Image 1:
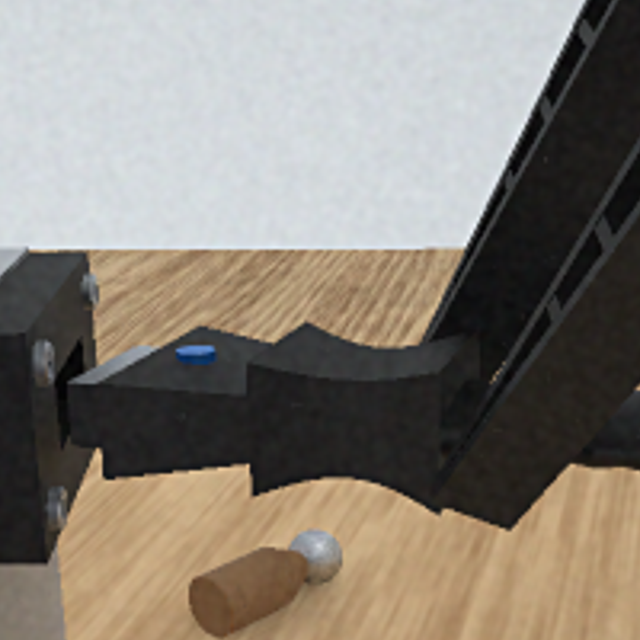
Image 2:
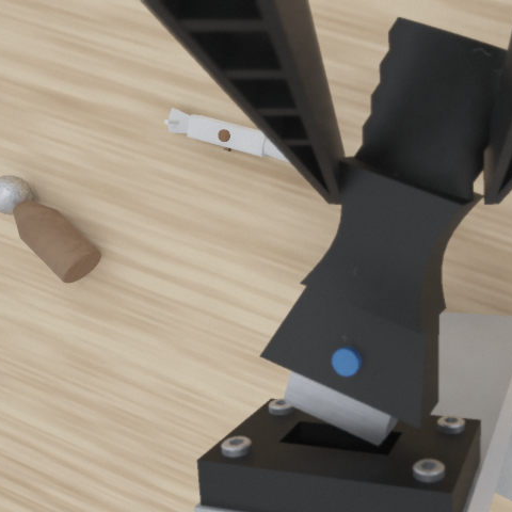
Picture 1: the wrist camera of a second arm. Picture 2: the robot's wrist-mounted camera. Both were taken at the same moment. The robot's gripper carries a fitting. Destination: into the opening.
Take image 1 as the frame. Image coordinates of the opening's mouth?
(71, 390)
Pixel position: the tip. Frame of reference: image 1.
(102, 393)
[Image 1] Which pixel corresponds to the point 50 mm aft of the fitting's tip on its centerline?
(448, 415)
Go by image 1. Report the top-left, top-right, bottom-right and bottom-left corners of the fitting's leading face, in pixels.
(66, 382), (132, 347), (135, 403), (71, 443)
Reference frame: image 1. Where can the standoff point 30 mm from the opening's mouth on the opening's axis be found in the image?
(278, 384)
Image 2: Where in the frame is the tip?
(339, 415)
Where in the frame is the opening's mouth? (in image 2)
(341, 437)
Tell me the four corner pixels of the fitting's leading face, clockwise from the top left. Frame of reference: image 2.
(285, 402), (304, 387), (392, 427), (377, 445)
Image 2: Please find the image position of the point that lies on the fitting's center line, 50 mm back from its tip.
(410, 185)
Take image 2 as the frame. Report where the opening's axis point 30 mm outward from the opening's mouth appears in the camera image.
(336, 296)
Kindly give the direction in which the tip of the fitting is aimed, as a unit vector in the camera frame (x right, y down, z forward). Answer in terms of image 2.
[-0.29, 0.91, 0.29]
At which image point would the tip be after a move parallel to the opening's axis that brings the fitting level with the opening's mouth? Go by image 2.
(340, 435)
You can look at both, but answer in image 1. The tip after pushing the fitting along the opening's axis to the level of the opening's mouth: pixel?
(72, 394)
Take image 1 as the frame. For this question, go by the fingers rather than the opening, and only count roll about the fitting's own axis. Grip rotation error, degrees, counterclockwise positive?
-18°
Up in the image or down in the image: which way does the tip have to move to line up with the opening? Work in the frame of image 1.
up
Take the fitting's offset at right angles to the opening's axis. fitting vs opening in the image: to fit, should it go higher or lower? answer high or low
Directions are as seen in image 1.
high
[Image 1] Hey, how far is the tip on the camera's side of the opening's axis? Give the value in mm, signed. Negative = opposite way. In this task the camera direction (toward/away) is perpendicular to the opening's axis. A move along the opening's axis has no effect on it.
-0.8
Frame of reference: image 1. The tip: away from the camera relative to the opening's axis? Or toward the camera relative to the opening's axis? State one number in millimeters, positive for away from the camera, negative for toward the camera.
0.8
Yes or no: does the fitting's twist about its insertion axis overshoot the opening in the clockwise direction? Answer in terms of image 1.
Yes
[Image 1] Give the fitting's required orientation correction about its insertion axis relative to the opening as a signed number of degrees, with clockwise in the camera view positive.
-3°
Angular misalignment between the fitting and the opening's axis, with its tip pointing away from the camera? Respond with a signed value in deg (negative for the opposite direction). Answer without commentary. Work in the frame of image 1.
18
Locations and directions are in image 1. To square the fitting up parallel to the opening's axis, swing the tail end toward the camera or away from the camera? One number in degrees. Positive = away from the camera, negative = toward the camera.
18
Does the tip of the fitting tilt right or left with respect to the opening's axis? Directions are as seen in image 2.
left
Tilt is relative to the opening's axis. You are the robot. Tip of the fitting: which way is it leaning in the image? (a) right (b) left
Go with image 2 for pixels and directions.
b
